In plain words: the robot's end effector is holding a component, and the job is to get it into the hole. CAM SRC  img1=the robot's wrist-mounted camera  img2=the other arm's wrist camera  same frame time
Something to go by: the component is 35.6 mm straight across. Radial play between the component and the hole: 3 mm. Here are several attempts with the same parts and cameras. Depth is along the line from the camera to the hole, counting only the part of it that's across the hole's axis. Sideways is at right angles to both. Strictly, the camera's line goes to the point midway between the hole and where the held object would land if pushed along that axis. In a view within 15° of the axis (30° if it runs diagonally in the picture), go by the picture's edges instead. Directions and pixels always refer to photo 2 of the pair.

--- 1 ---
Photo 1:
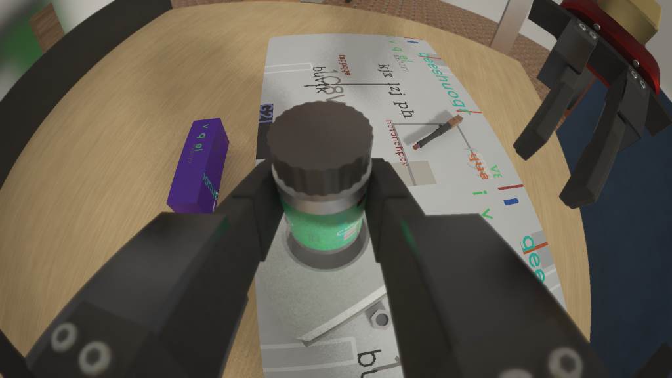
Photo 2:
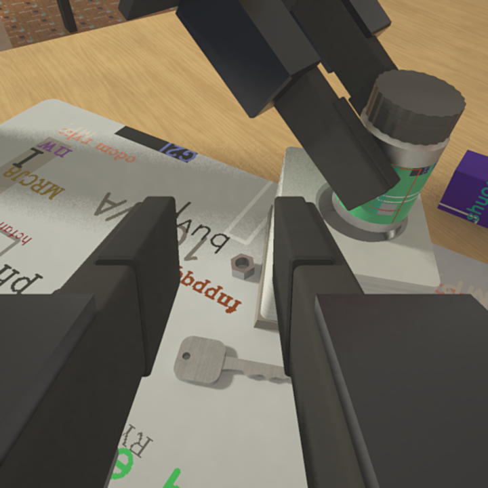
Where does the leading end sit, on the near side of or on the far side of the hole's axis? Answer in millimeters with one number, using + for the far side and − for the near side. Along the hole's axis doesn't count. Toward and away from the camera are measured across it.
-0.6
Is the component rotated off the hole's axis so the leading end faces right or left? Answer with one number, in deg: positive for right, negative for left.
0.0

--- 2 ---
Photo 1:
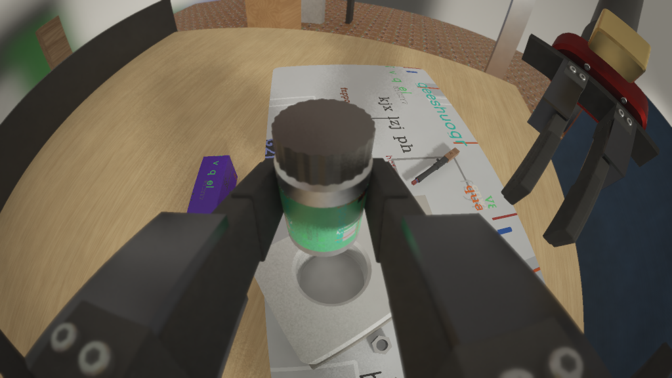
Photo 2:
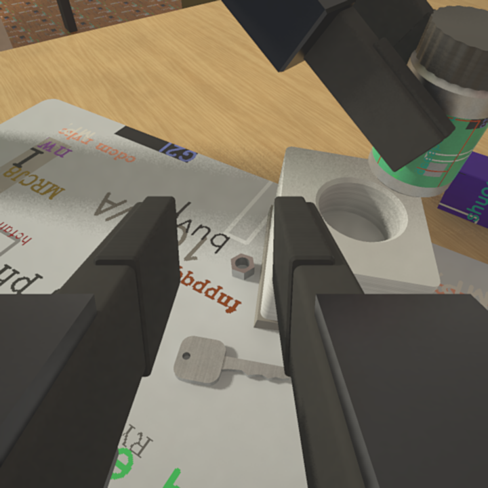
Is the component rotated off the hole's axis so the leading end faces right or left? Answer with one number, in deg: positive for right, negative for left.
-0.8
